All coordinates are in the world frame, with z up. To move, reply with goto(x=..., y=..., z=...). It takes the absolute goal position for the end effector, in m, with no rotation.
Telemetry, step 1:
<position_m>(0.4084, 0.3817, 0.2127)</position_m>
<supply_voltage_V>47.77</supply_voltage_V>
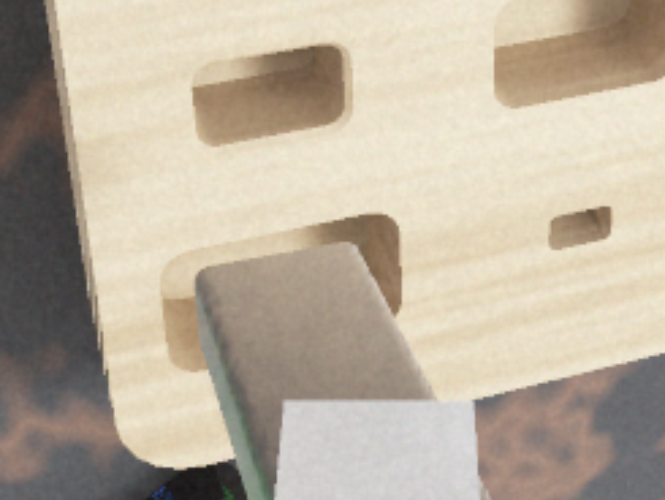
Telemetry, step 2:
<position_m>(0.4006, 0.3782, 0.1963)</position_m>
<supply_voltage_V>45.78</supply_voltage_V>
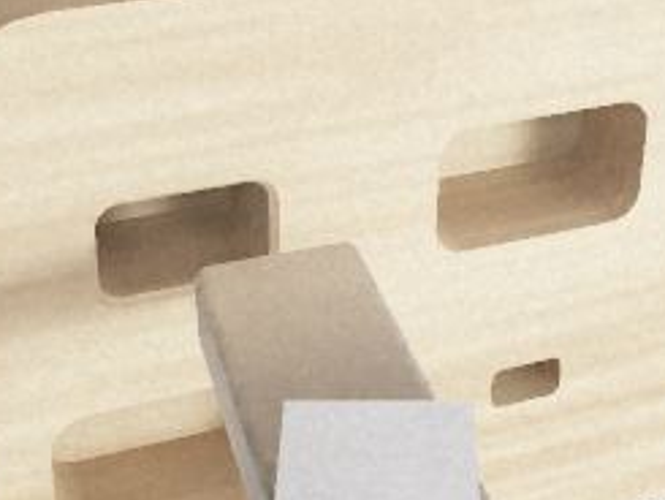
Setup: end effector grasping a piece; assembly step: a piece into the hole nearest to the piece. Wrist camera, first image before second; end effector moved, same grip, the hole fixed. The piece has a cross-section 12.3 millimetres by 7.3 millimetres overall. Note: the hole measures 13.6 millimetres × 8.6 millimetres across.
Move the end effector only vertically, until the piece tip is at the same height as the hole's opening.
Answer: goto(x=0.4006, y=0.3782, z=0.1880)
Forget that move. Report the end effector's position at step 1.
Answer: (0.4084, 0.3817, 0.2127)
